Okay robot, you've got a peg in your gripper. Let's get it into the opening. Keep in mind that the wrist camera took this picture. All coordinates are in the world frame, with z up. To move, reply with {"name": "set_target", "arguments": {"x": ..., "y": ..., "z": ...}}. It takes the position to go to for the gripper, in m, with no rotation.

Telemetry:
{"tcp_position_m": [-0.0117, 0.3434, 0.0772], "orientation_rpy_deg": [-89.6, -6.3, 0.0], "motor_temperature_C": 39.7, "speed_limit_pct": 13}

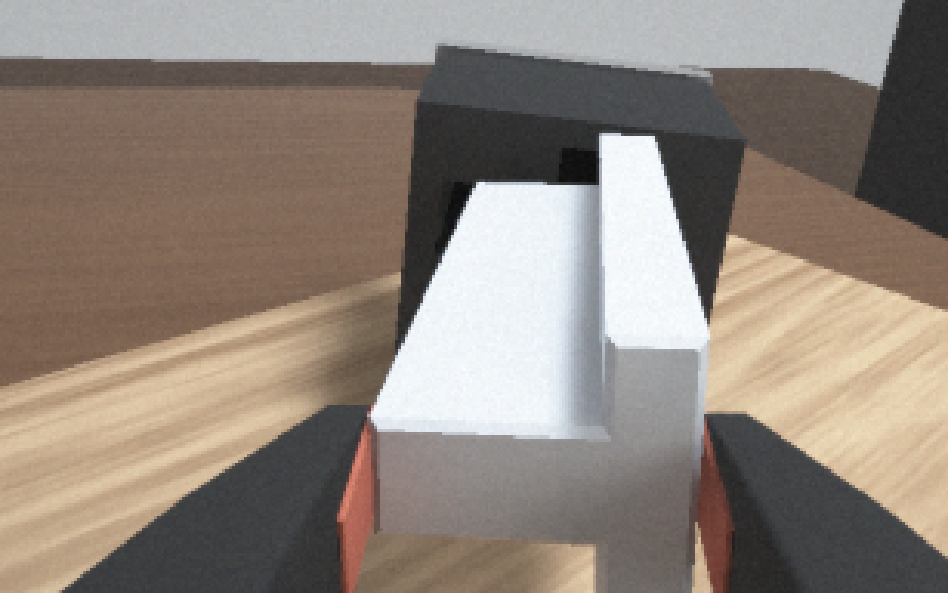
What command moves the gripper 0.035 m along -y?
{"name": "set_target", "arguments": {"x": -0.0117, "y": 0.3084, "z": 0.0772}}
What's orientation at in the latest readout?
[-89.6, -6.3, 0.0]
